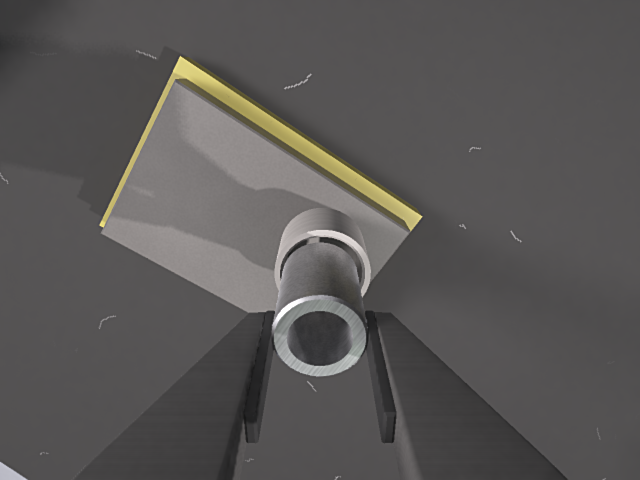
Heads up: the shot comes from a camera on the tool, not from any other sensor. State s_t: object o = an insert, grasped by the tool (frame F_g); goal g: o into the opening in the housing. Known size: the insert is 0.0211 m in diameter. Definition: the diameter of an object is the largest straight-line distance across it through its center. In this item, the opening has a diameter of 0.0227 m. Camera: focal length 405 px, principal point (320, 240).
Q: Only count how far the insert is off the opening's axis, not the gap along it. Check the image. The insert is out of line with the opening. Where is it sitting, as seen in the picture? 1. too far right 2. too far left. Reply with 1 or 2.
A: 2
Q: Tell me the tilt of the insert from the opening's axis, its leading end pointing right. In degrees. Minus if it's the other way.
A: 0
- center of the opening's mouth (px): (322, 274)
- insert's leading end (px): (319, 277)
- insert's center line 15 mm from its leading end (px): (319, 305)
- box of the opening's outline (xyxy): [282, 237, 362, 309]
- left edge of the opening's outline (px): (282, 275)
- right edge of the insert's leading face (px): (357, 276)
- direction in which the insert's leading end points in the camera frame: [0.00, -0.38, 0.92]
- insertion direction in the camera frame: [0.00, -0.38, 0.92]
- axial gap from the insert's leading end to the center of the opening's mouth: 1 mm
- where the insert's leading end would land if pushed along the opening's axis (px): (319, 274)
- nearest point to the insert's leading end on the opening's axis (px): (322, 277)
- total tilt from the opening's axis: 0 degrees
